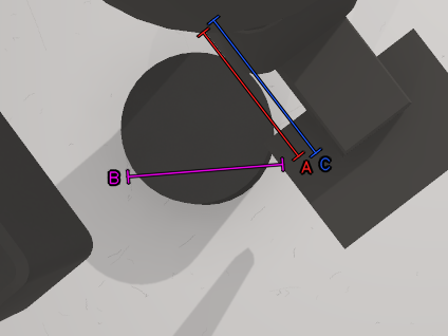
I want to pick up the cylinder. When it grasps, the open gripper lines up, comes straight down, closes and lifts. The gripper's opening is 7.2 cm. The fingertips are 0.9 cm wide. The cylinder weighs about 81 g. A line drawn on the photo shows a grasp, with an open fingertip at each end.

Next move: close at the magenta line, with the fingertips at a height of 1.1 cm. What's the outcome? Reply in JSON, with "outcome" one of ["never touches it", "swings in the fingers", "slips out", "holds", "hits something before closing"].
{"outcome": "holds"}
